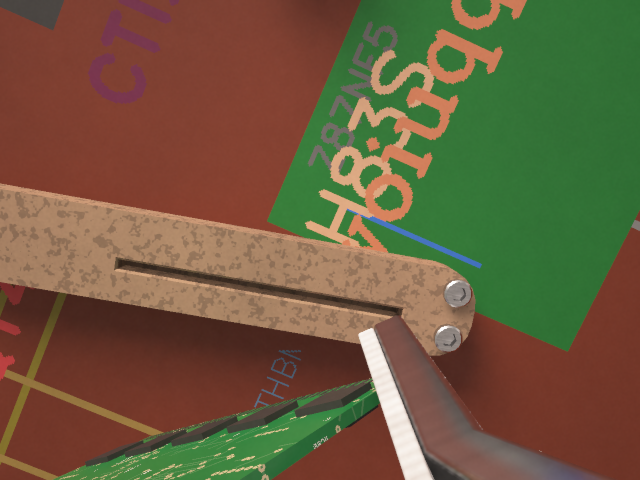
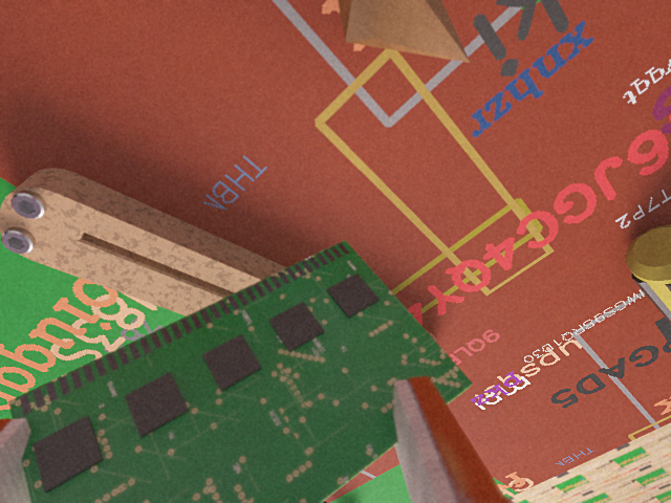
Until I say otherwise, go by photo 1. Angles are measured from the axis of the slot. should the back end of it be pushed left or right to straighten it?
right
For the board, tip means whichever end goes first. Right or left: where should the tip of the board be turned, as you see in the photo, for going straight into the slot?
left
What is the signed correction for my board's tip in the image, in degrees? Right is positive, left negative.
-33.3°
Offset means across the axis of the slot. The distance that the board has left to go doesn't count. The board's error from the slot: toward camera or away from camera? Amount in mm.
Away from camera, 17 mm.
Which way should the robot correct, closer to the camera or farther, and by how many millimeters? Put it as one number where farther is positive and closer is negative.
-17 mm
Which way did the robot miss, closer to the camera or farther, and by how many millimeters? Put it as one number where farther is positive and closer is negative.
+17 mm
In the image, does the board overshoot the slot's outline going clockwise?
No.
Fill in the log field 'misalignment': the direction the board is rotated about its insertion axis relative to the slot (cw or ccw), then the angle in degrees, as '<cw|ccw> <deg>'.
ccw 34.3
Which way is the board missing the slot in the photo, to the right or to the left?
It's missing it to the right.
